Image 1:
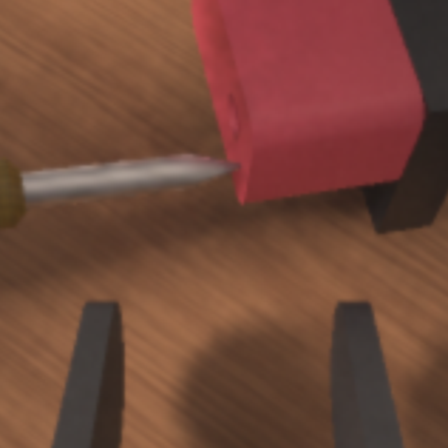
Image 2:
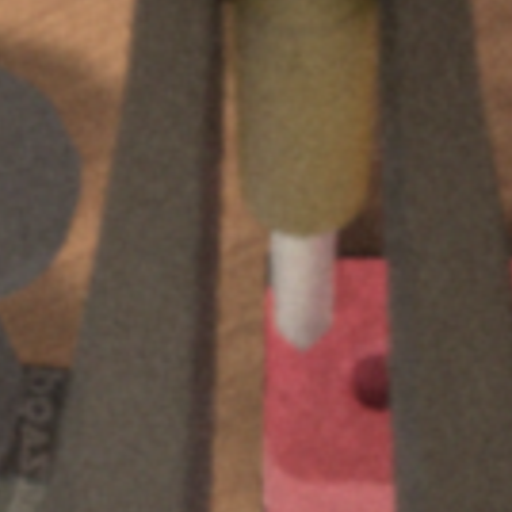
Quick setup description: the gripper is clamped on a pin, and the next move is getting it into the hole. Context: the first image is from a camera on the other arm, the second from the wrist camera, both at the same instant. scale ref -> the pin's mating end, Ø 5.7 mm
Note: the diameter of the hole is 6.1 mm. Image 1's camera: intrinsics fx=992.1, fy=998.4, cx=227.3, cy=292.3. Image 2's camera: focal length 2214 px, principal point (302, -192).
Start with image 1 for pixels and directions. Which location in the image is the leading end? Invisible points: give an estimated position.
(241, 165)
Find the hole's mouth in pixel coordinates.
(233, 117)
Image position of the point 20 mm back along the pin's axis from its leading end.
(120, 179)
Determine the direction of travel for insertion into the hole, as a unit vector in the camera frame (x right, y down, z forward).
[0.97, -0.16, 0.16]
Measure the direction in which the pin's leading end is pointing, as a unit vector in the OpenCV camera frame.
[0.96, -0.14, 0.23]
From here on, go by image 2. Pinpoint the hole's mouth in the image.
(380, 378)
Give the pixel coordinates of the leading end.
(302, 347)
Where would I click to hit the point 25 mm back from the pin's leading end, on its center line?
(302, 240)
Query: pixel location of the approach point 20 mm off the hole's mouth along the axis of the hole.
(388, 279)
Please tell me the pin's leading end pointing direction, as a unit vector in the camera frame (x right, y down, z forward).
[0.00, 0.58, 0.82]
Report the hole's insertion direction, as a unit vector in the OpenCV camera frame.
[-0.01, 0.64, 0.77]
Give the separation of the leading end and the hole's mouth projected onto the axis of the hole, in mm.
0.2
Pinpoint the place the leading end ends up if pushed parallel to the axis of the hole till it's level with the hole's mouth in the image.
(302, 348)
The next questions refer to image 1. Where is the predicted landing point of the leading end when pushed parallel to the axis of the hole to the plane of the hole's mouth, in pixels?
(242, 165)
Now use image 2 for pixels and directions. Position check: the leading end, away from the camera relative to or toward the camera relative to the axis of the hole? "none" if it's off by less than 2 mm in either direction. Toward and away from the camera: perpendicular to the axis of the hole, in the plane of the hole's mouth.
away
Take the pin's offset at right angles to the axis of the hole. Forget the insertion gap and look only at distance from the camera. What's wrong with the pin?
Too far from the camera.
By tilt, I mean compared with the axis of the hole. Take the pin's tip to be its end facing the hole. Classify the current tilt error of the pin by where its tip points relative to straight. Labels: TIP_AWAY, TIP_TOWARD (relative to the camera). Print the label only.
TIP_AWAY
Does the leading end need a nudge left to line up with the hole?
no
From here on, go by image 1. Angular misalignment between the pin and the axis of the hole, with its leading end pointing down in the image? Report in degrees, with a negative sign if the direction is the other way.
+1.9
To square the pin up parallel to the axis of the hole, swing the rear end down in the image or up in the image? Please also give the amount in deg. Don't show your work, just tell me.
1.9° down
